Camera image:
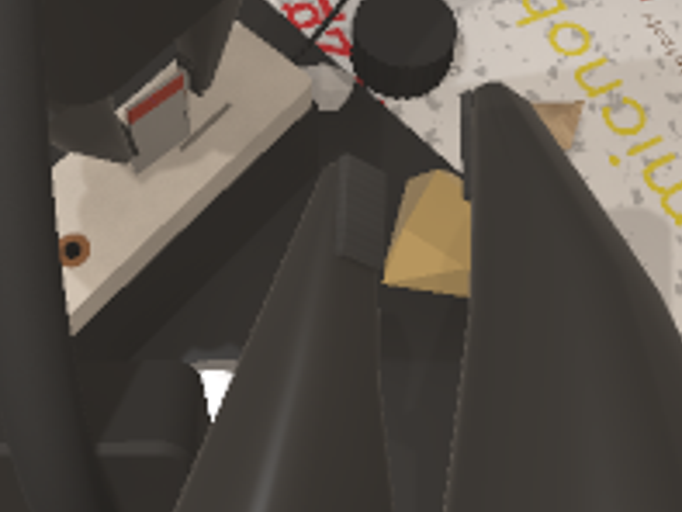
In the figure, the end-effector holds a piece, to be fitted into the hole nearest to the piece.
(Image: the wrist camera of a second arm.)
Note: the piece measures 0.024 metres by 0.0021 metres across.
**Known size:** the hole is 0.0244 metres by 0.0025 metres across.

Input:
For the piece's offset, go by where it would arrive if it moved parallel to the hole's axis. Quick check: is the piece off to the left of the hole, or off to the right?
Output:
It's off to the left.
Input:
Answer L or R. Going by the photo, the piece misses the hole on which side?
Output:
L
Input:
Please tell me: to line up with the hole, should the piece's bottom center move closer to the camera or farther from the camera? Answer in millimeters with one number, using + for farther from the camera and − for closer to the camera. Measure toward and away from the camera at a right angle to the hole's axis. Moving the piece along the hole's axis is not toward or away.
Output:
8
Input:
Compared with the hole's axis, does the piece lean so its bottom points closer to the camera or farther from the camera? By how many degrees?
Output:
8° closer
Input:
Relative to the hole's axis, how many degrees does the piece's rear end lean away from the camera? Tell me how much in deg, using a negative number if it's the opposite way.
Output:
8
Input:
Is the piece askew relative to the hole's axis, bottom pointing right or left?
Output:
left
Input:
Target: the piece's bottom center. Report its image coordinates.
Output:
(162,153)
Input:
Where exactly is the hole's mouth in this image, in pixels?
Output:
(205,126)
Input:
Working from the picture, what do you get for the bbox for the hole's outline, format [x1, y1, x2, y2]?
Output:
[177, 101, 233, 152]
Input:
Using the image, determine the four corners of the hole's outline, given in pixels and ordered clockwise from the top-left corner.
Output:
(177,147), (228,101), (233,106), (182,152)
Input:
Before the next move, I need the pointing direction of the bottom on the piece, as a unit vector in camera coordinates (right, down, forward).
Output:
[-0.16, 0.64, 0.75]
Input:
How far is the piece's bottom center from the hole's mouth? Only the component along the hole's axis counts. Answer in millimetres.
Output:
4 mm
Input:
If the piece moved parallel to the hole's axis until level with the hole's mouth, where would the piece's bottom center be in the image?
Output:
(163,158)
